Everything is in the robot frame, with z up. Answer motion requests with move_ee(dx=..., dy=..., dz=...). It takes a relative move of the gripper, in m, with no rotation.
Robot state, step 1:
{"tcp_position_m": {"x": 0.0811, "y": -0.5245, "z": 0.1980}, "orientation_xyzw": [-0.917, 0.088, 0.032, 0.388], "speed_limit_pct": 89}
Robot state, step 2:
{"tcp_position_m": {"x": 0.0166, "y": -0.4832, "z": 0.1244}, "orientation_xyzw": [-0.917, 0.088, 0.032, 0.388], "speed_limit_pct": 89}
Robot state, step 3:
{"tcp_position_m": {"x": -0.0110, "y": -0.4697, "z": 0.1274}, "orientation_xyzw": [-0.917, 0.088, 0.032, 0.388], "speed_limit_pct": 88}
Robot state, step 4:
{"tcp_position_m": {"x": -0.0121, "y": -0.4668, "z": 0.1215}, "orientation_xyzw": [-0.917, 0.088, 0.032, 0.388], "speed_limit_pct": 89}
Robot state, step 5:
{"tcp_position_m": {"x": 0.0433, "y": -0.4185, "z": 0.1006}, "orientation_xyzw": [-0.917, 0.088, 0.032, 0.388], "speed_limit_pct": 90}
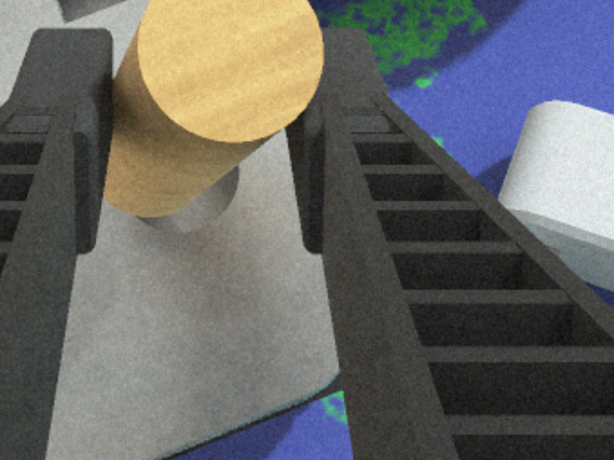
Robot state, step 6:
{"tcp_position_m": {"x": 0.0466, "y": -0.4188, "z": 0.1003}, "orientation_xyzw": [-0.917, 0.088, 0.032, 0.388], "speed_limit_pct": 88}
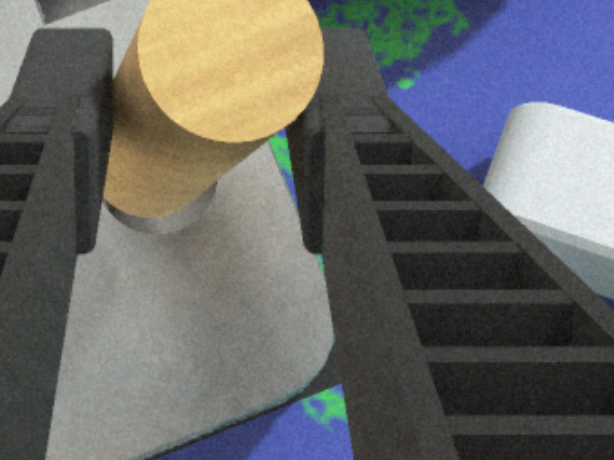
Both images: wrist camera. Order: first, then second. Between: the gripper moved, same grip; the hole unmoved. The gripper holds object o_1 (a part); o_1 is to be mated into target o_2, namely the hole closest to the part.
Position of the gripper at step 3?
{"x": -0.0110, "y": -0.4697, "z": 0.1274}
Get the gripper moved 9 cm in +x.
move_ee(dx=0.0900, dy=0.0000, dz=0.0000)
